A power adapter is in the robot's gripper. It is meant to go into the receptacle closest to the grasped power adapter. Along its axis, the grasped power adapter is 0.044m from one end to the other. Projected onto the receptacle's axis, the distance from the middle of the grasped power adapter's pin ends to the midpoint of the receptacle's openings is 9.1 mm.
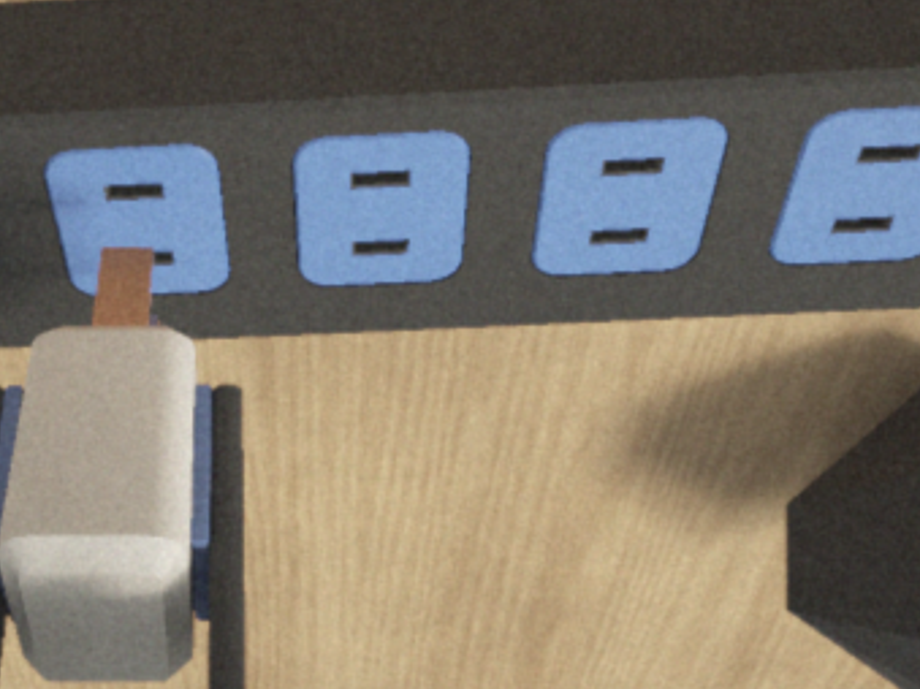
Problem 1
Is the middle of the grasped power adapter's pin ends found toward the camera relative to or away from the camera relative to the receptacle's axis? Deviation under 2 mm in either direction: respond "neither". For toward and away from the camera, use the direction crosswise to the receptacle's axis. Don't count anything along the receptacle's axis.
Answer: neither
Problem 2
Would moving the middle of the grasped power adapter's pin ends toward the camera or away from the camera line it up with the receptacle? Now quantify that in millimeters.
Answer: Toward, 1 mm
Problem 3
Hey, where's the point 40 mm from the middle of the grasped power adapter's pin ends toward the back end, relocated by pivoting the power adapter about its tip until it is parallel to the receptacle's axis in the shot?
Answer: (101, 591)
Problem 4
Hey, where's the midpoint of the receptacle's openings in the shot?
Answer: (140, 226)
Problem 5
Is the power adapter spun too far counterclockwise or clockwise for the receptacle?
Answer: Clockwise
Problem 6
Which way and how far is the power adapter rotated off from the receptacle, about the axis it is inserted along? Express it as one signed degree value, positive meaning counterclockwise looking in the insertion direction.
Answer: -4°
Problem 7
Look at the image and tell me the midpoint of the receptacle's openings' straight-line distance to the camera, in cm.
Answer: 15.4 cm
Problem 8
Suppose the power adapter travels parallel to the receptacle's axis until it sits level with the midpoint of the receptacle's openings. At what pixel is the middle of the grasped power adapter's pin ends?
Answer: (135, 231)
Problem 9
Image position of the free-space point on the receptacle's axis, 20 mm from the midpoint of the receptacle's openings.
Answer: (128, 349)
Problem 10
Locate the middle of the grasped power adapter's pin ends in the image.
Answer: (131, 283)
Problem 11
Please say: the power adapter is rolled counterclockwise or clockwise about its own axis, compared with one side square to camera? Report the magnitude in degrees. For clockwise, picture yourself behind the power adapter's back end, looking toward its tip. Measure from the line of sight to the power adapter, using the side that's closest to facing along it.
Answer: Counterclockwise, 7°
